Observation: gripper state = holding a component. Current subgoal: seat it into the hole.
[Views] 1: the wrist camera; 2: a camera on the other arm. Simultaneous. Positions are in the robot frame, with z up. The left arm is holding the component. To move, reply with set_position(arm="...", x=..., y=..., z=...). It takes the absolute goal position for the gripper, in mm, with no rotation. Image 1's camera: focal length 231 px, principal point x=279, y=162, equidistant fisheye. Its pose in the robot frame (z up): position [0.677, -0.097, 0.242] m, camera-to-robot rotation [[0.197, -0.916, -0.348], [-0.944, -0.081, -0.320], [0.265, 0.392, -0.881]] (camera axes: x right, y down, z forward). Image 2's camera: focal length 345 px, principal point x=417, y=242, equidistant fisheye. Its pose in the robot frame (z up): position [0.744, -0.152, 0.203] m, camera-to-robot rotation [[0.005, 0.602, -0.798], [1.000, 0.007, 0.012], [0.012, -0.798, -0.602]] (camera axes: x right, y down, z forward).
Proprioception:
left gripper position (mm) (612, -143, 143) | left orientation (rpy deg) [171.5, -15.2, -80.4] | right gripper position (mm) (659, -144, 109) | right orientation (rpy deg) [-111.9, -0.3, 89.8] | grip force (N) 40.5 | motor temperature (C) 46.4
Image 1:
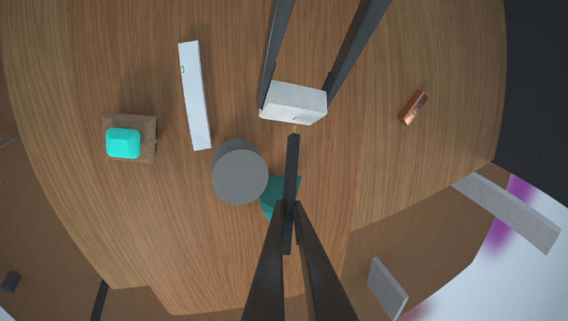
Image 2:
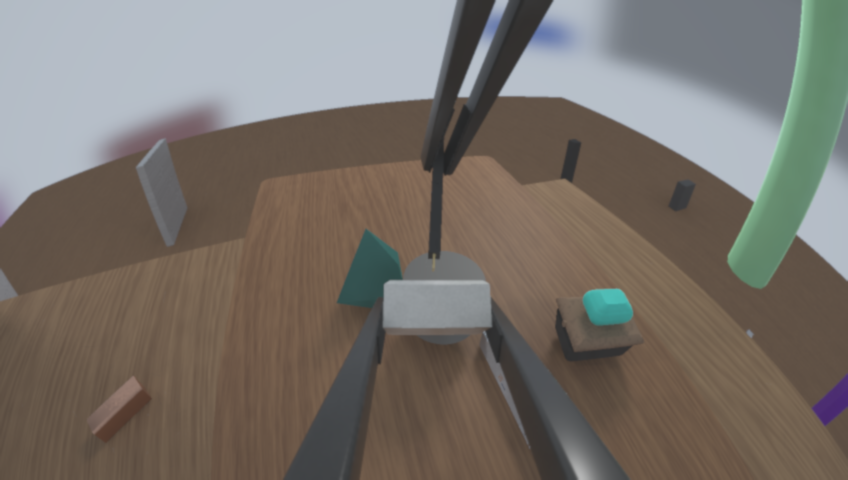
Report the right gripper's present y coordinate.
-144
